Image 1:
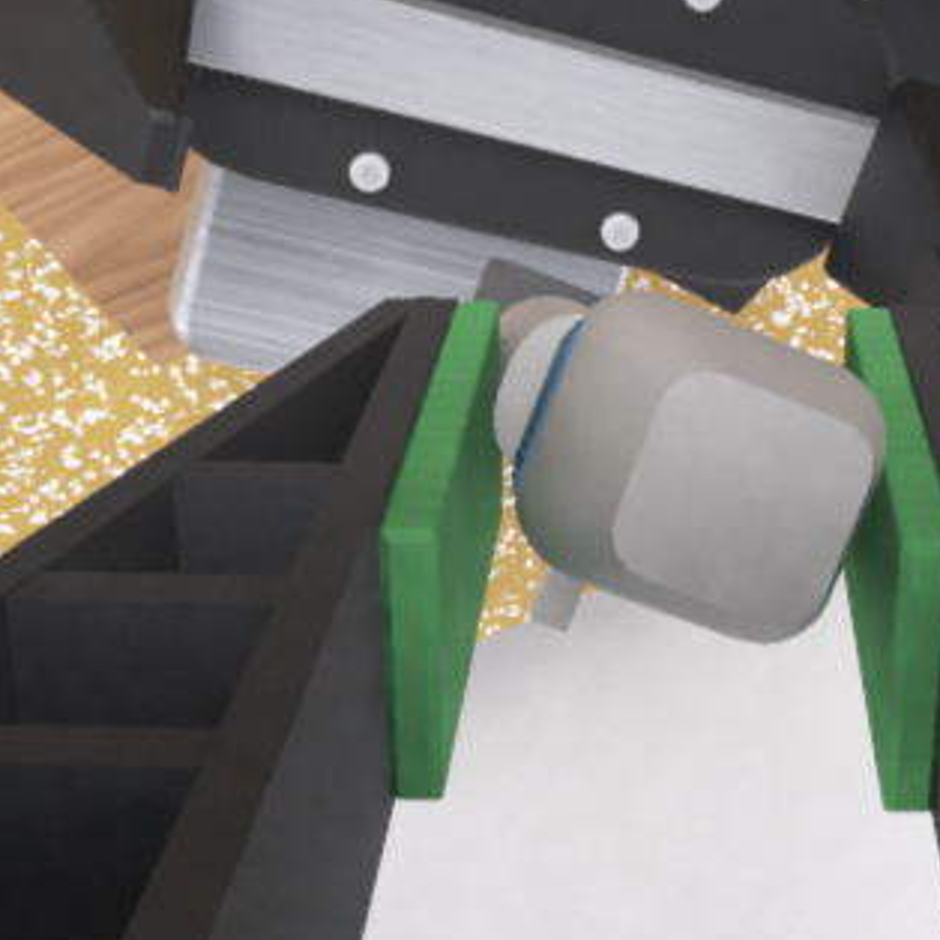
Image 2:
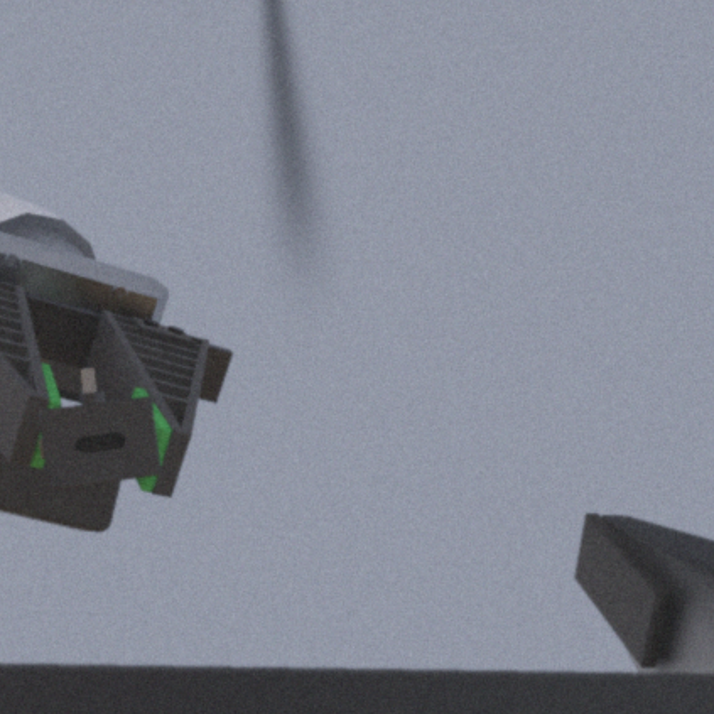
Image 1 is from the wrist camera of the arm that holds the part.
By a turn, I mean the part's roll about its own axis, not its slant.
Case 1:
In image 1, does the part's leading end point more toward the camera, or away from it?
away

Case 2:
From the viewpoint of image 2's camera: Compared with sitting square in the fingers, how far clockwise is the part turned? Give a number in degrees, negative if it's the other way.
-21

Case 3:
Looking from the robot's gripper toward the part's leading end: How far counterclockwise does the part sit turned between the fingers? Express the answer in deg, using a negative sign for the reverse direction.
-21
